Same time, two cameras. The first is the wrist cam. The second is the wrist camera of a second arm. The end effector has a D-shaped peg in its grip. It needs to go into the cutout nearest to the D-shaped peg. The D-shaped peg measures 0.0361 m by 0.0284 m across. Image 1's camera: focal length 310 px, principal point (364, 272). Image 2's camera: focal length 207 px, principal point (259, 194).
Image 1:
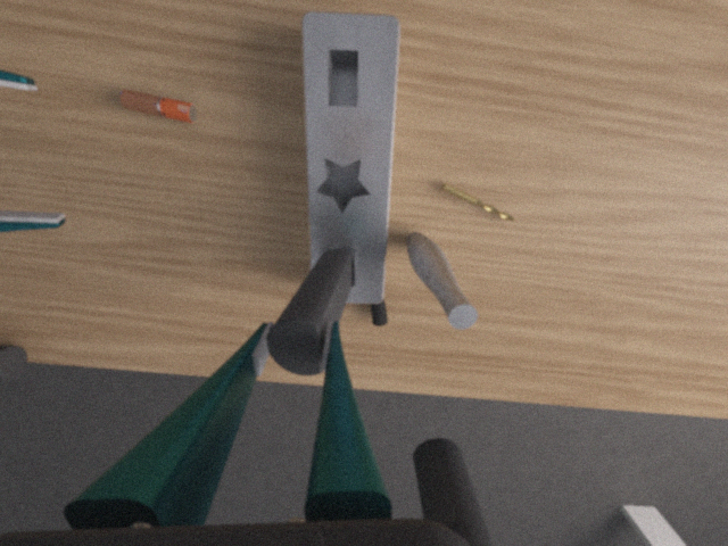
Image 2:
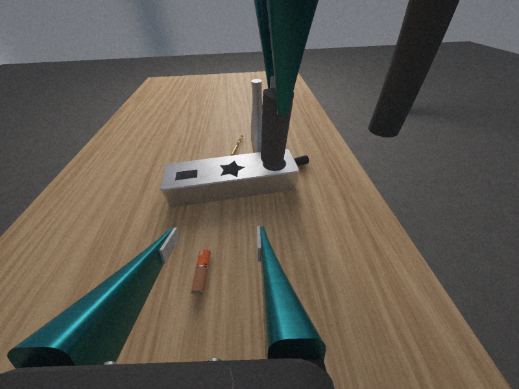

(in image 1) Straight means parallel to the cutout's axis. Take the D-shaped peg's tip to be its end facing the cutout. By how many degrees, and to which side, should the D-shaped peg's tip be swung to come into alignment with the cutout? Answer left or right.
8 degrees, left
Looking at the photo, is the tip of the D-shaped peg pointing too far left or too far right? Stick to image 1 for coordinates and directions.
It's pointing too far right.
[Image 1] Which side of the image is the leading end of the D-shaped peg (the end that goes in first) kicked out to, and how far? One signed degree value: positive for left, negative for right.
-8°
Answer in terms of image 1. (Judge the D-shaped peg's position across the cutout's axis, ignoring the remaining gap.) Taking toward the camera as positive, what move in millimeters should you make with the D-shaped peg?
-4.0 mm
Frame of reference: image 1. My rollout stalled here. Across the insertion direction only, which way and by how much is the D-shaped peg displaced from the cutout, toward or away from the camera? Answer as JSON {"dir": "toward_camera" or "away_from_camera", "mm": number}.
{"dir": "toward_camera", "mm": 4.0}
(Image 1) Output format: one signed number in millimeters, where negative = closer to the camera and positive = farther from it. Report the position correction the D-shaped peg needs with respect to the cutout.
4.0
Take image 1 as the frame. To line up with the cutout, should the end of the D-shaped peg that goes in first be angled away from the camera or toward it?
away
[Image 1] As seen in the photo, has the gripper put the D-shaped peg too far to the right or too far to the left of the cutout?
It has put it too far to the left.
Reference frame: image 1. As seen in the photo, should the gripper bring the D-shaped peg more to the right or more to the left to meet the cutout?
It should bring it more to the right.
